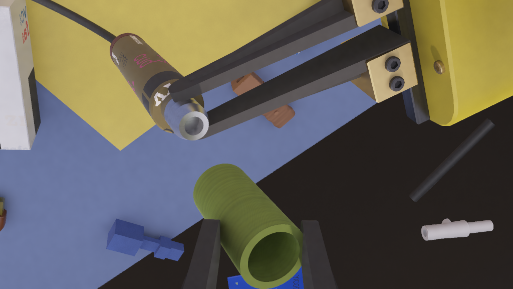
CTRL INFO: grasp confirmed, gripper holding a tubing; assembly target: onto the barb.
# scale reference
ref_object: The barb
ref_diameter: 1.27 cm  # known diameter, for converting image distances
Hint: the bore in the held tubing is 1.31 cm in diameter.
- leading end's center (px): (221, 190)
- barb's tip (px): (194, 126)
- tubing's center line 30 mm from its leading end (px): (263, 244)
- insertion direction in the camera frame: [-0.40, -0.36, 0.85]
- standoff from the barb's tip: 24 mm
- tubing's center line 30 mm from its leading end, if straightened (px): (263, 245)
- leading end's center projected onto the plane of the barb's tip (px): (197, 158)
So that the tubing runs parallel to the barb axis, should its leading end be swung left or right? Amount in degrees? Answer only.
right, 0.4°
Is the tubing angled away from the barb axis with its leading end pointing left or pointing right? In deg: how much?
left, 0.4°
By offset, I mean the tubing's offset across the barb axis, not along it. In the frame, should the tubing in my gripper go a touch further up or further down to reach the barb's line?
up
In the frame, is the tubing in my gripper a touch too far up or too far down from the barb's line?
down
